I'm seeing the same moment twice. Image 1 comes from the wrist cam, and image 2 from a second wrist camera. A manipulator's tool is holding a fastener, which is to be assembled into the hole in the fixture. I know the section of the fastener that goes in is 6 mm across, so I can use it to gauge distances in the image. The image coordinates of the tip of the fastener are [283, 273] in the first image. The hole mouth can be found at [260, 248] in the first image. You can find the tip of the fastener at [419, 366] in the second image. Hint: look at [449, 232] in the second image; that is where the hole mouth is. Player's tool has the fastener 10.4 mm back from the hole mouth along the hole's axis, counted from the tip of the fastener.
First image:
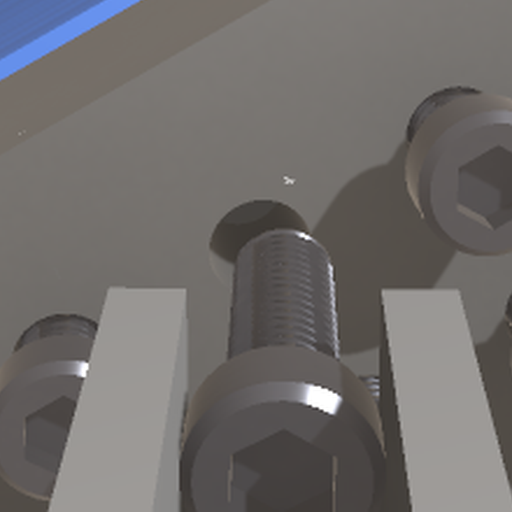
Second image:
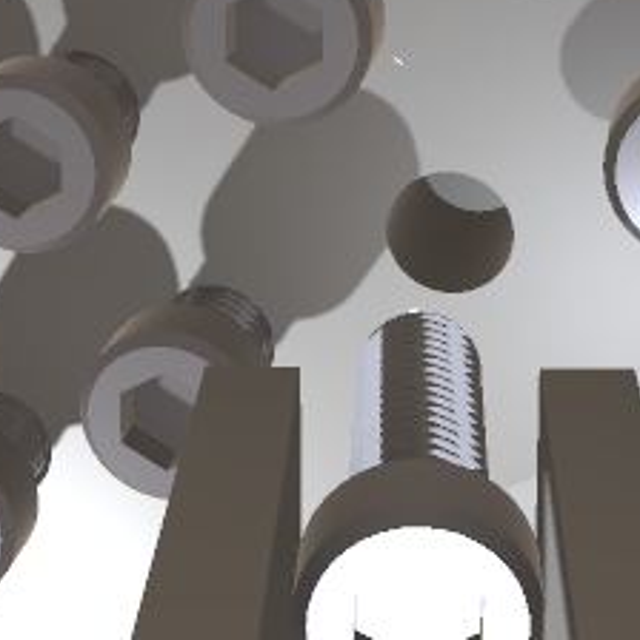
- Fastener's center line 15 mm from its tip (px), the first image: [283, 402]
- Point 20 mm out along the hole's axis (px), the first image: [307, 399]
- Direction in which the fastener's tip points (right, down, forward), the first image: [0.00, -0.22, 0.98]
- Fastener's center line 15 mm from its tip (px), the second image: [418, 527]
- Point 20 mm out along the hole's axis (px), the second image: [389, 400]
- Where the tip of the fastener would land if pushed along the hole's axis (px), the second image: [448, 283]
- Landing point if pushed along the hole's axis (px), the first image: [261, 207]
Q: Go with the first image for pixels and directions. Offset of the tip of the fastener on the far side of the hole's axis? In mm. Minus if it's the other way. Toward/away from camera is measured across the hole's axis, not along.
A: -3
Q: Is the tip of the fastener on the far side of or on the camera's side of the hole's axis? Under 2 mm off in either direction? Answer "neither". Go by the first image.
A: Camera's side
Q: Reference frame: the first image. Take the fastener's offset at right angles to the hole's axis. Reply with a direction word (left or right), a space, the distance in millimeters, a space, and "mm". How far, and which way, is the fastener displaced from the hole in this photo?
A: right 1 mm
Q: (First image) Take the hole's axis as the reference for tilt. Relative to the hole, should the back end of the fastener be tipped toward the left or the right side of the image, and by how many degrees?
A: Toward the right side, 8 degrees
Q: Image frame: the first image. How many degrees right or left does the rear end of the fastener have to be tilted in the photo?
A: 8° right.
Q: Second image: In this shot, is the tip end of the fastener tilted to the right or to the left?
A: It's tilted to the left.
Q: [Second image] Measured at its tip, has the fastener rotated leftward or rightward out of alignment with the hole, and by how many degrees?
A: Leftward, 8°
